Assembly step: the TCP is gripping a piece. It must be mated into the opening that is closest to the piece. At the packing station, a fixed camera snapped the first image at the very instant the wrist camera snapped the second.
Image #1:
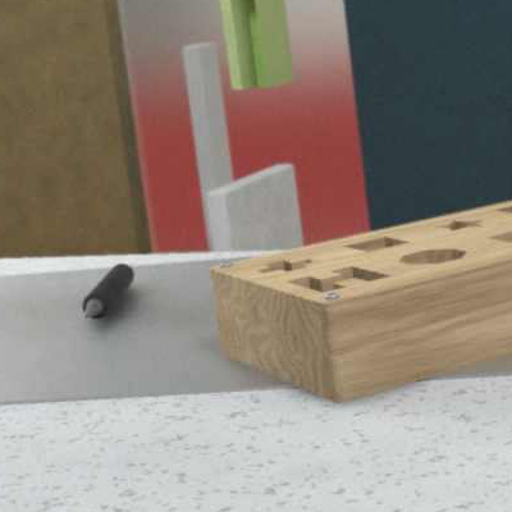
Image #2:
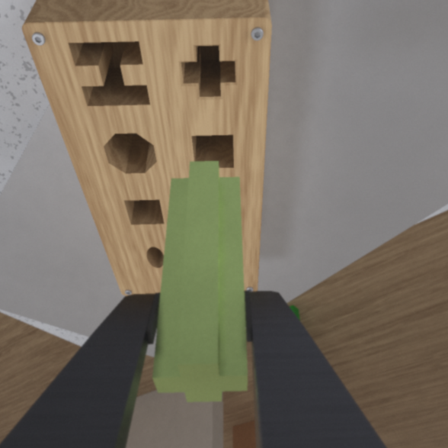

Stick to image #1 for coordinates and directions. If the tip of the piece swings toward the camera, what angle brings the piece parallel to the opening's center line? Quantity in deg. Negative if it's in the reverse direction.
0.3

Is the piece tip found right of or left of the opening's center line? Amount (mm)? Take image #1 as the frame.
Left, 0.1 mm
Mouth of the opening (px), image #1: (286, 264)
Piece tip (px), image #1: (263, 84)
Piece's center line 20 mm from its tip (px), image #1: (256, 30)
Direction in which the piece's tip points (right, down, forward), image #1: [0.12, 0.98, 0.16]
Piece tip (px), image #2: (206, 188)
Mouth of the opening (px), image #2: (208, 73)
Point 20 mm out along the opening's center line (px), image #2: (208, 101)
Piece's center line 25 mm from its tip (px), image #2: (204, 247)
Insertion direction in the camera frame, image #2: [-0.02, -0.80, 0.59]
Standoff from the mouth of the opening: 67.7 mm
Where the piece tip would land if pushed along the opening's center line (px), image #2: (208, 73)
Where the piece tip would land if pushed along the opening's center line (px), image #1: (285, 264)

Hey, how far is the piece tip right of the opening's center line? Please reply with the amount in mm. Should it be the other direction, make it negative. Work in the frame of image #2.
0.0
